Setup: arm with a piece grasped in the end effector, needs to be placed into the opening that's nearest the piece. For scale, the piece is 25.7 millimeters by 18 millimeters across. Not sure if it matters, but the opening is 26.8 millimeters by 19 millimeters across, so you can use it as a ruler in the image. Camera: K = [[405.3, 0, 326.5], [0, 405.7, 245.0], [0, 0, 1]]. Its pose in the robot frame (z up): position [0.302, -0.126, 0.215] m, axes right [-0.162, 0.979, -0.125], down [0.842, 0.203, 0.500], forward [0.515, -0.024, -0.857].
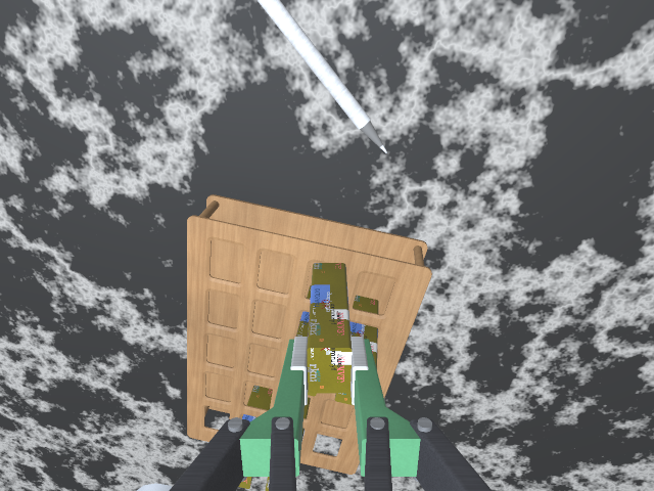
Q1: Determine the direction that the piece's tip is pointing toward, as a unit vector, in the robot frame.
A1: [0.04, -0.11, -0.99]
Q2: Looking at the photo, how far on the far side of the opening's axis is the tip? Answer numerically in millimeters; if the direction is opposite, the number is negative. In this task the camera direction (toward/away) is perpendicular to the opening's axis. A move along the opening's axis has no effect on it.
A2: -5
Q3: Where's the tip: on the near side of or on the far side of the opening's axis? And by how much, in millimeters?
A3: 5 mm to the near side
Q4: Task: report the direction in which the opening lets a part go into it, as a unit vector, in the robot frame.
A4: [0.00, 0.00, -1.00]
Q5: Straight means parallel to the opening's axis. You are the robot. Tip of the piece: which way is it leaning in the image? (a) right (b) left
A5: b
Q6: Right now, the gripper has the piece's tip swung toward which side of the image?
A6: Left
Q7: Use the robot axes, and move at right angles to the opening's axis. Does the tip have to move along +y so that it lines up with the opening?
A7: No
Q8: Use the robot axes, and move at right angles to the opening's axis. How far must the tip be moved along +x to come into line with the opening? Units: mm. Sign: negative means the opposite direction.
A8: 5
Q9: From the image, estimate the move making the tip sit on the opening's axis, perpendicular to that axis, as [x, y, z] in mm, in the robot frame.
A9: [4.9, -2.8, 0.0]
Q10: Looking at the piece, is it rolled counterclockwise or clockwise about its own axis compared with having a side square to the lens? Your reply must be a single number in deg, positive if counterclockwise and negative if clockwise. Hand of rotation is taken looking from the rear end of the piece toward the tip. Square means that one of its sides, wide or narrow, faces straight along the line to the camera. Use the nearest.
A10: 0
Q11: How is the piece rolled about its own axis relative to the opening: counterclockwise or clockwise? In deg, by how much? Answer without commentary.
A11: 10° counterclockwise
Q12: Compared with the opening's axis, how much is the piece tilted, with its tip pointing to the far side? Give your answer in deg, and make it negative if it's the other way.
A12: 3
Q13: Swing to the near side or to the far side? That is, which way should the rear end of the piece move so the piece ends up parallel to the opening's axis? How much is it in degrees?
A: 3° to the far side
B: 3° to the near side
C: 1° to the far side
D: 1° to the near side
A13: A
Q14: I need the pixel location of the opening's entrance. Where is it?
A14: (323, 284)
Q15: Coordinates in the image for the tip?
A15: (329, 282)
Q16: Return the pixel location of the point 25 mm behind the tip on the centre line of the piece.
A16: (329, 311)
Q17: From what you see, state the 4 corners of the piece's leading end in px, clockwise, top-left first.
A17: (312, 262), (346, 263), (345, 301), (313, 301)
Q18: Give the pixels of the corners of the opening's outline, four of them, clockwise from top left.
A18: (311, 261), (345, 269), (335, 306), (303, 299)
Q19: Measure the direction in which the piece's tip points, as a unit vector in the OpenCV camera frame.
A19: [0.00, -0.48, 0.88]
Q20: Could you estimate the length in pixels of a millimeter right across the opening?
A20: 1.8
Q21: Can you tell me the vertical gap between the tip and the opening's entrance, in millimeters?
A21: 4
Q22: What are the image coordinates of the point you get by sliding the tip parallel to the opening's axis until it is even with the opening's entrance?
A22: (330, 278)
